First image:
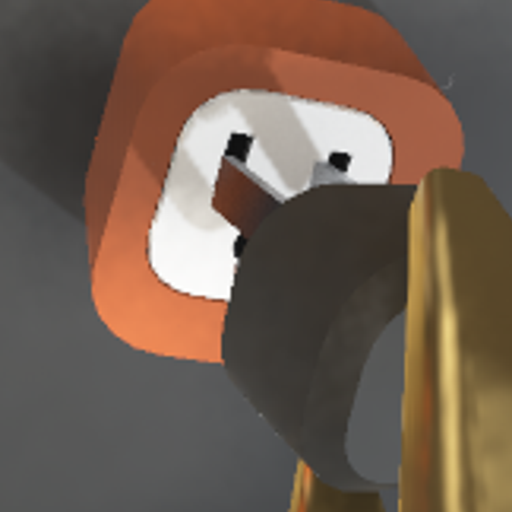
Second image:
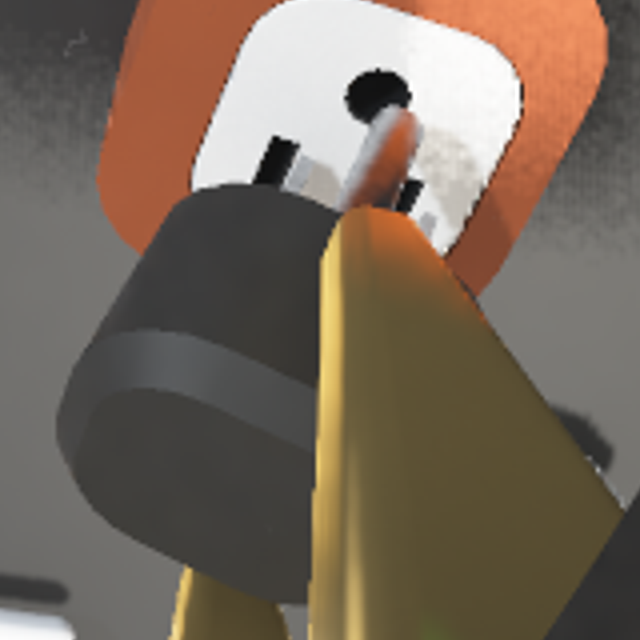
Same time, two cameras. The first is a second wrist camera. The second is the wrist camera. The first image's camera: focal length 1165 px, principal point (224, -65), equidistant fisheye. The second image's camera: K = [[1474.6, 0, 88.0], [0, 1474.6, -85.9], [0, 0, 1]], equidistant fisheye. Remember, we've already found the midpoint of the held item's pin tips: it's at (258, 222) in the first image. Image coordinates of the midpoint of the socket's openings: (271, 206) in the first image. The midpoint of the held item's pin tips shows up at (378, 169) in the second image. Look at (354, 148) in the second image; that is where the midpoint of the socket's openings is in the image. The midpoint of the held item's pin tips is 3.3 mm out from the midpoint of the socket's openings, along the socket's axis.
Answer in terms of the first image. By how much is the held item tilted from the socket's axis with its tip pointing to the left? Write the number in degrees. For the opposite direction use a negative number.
18

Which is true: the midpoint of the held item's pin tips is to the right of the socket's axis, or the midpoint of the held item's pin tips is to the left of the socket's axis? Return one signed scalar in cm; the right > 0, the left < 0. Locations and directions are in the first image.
-0.20

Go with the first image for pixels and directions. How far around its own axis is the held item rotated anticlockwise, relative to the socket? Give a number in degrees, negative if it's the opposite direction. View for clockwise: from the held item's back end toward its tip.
1
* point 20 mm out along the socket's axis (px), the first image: (304, 301)
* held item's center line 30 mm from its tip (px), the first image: (395, 336)
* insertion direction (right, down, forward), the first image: [-0.15, -0.31, 0.94]
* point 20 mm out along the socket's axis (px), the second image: (359, 280)
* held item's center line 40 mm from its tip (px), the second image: (227, 496)
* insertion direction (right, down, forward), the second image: [0.13, -0.41, 0.90]
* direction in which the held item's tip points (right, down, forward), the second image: [0.41, -0.47, 0.78]
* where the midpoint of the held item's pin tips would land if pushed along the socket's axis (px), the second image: (376, 149)
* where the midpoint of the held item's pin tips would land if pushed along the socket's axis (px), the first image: (254, 208)
